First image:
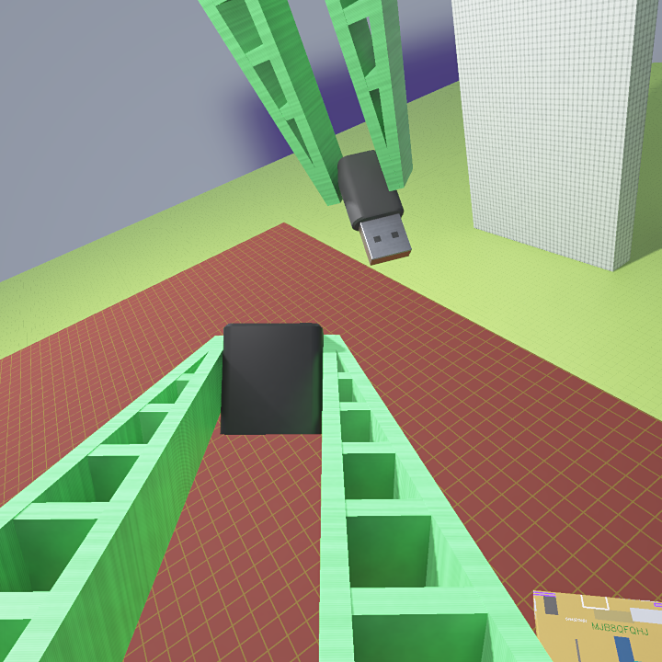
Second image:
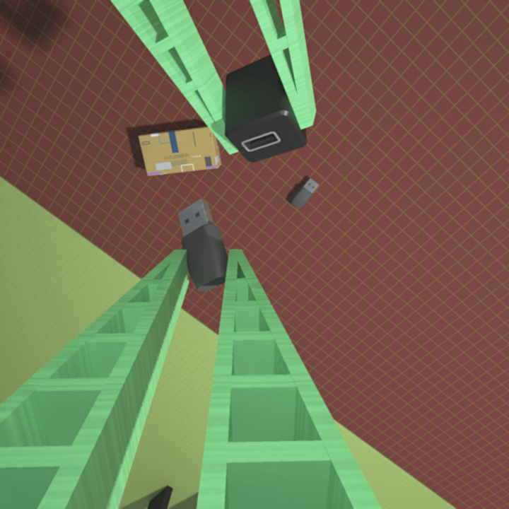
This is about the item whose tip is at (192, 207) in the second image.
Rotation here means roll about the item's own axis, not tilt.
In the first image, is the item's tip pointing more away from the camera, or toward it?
Toward
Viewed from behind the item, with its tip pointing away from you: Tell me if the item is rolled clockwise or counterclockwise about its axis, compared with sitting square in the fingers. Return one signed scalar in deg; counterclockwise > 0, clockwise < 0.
32
